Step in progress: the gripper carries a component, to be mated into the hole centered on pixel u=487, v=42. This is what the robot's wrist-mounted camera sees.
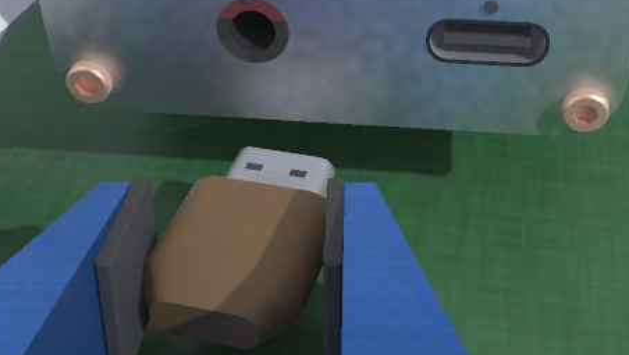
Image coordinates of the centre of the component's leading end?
(286, 164)
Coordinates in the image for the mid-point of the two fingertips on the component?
(242, 232)
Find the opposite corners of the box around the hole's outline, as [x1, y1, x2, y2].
[430, 22, 545, 62]
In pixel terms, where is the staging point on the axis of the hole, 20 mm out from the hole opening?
(489, 121)
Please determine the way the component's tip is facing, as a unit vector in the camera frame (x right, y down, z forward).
[0.25, -0.60, 0.76]
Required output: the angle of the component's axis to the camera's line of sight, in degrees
41
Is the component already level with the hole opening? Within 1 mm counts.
No
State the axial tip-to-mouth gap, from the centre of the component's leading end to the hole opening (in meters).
0.006
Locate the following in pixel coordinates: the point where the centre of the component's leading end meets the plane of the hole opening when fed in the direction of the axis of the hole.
(292, 144)
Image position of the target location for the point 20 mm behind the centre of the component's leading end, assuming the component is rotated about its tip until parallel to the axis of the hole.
(263, 251)
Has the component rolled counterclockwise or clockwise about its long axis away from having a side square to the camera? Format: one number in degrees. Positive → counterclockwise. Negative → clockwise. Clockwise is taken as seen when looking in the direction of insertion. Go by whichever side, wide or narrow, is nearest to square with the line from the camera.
24
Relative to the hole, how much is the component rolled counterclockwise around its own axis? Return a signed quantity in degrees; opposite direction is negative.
0
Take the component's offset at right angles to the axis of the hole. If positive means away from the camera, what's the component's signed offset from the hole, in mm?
+23 mm
